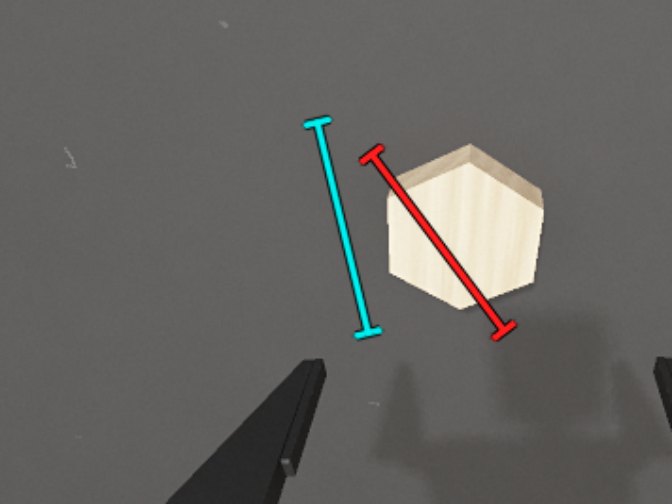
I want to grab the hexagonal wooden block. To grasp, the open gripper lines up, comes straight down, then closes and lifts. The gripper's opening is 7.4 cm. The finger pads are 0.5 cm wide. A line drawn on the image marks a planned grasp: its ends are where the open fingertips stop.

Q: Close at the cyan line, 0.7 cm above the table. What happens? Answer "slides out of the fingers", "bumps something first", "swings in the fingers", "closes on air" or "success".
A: closes on air
